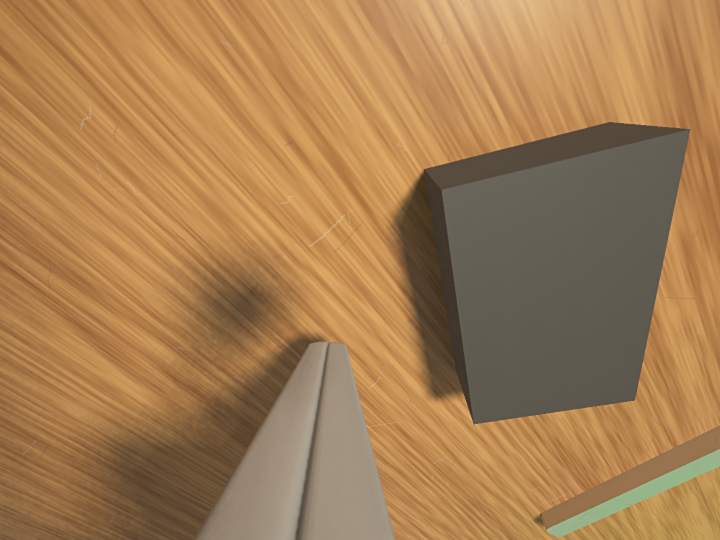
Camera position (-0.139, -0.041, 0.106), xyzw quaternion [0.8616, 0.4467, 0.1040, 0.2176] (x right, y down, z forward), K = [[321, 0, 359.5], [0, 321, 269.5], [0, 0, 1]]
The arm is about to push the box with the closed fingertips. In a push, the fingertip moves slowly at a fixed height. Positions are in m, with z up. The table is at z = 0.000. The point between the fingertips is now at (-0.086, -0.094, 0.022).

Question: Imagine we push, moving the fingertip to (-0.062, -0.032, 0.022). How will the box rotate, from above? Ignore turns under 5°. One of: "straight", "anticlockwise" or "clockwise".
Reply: straight
